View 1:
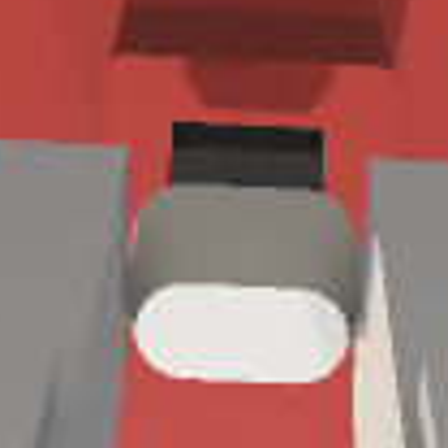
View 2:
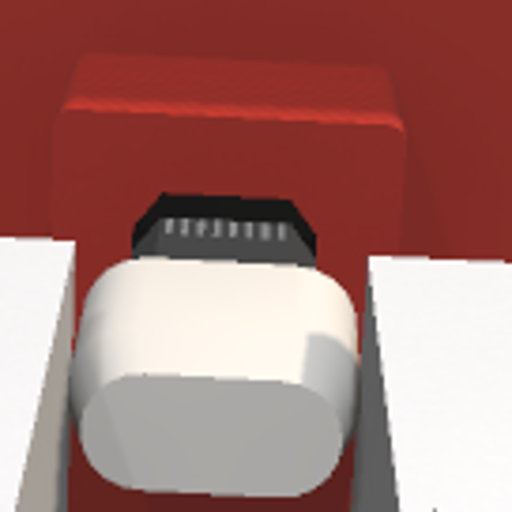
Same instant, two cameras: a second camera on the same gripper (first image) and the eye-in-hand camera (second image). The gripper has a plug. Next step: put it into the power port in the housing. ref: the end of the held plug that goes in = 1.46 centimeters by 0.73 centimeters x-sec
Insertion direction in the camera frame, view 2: [0.04, -0.29, 0.96]
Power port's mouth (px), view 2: (224, 240)
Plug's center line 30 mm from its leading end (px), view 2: (212, 420)
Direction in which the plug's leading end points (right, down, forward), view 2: [0.05, -0.28, 0.96]
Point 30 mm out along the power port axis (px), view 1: (241, 288)
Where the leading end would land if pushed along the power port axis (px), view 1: (245, 163)
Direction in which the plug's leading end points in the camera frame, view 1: [0.03, -0.29, 0.96]
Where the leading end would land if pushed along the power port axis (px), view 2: (225, 238)
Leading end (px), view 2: (223, 262)
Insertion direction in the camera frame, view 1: [0.03, -0.29, 0.96]
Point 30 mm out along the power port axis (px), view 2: (215, 389)
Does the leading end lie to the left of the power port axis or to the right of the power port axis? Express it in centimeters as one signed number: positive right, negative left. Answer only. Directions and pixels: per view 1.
-0.01
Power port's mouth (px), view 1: (246, 161)
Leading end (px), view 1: (245, 184)
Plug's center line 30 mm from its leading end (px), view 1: (241, 320)
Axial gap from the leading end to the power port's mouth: 0.57 cm
